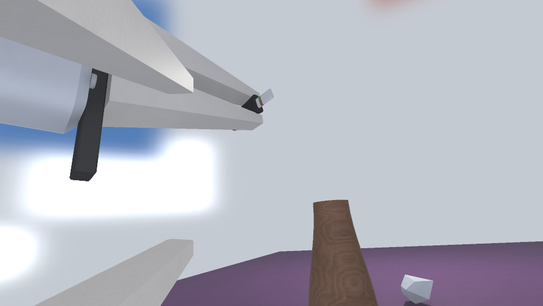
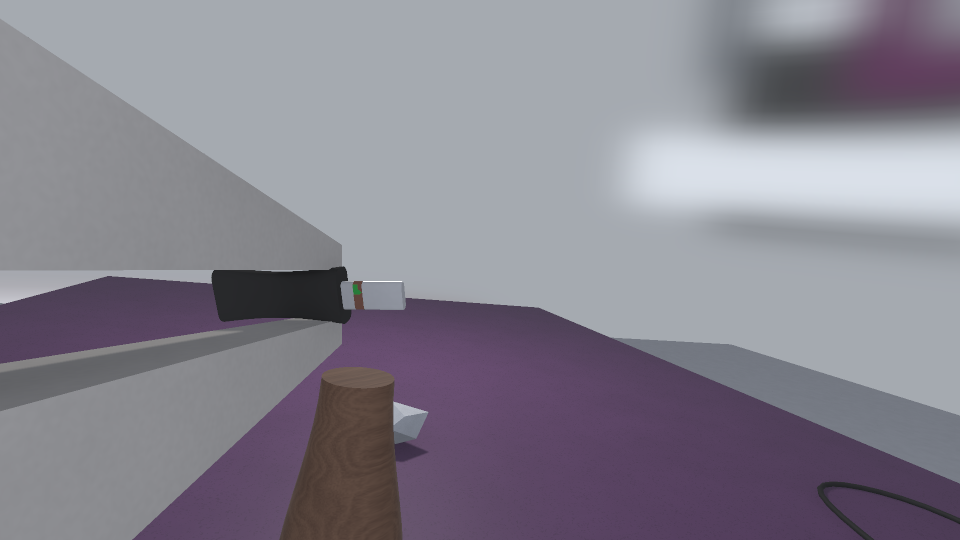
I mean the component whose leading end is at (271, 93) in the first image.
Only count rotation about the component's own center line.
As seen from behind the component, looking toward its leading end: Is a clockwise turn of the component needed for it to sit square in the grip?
No
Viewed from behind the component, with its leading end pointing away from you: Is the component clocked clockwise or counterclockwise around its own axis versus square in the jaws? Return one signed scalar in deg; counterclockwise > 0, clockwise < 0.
-16
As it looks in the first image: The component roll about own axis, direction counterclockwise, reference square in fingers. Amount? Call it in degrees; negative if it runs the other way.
16
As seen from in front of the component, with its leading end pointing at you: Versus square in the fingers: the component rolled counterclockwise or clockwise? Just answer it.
Counterclockwise
